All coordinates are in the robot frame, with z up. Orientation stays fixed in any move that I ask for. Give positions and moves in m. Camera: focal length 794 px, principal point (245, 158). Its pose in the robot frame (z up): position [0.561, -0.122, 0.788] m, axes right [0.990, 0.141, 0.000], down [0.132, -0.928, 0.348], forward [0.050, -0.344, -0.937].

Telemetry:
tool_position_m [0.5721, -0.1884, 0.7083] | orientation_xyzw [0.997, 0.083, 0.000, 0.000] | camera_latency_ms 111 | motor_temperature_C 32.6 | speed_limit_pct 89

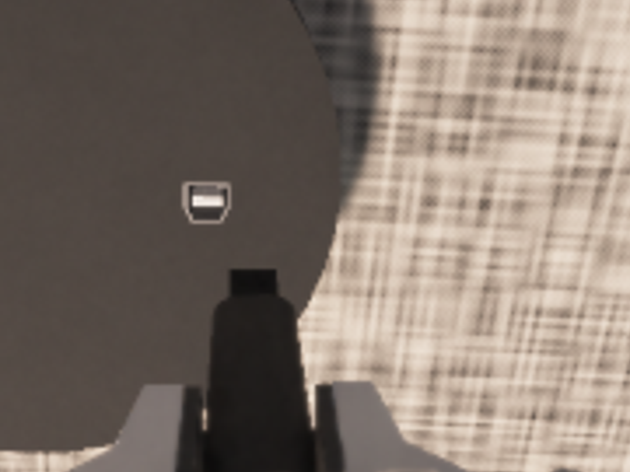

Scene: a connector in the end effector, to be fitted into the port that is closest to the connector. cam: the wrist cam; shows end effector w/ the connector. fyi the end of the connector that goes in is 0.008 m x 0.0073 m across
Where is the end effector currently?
[0.5721, -0.1884, 0.7083]
